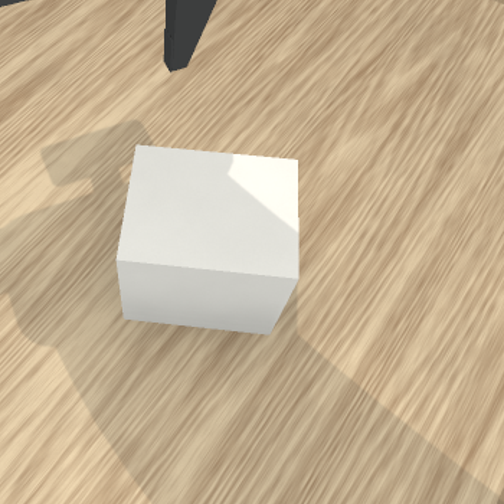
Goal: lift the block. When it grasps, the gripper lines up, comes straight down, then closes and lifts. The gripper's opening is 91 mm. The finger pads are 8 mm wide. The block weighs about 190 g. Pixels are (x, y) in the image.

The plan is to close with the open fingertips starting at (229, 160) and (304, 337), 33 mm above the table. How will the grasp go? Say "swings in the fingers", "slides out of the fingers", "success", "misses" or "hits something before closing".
success
